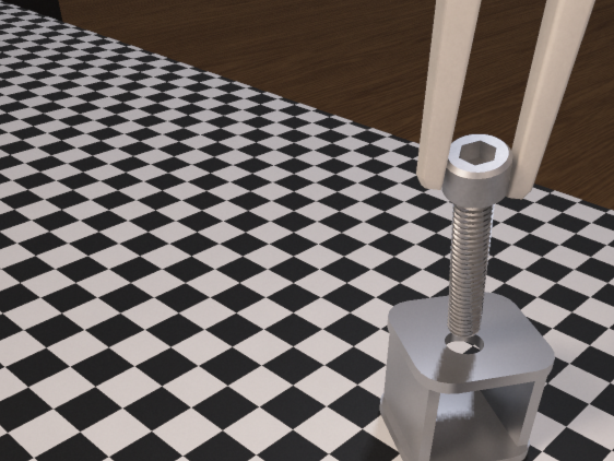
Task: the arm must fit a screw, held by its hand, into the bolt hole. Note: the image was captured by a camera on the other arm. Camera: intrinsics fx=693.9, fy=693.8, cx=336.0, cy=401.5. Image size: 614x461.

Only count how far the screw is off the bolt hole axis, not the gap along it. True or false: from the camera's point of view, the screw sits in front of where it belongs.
True
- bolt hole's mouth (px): [464, 342]
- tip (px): [463, 325]
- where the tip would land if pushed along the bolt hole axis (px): [460, 343]

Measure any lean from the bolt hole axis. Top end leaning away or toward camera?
toward
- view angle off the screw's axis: 40 degrees
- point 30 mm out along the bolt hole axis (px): [485, 227]

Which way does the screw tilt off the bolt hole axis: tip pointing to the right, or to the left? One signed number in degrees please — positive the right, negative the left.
+4
